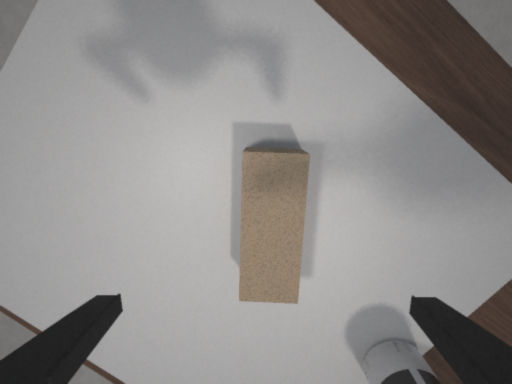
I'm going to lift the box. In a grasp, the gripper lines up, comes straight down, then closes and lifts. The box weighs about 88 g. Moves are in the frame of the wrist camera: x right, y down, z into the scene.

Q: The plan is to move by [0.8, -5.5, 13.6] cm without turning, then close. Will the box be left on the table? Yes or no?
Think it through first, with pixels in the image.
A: Open fingertips: [209, 173] and [329, 173]
Their height above the table: 3.7 cm
Way in: clear.
The fingers overlap it by 1.3 cm from their tips.
Width at the pads: 5.2 cm
Once gripped, the pads press on it head-on.
Weight: about 88 g
Center of mass: [271, 222], 4.8 cm horizontally from the middle of where it's gripped
The pads can hold that.
Answer: No
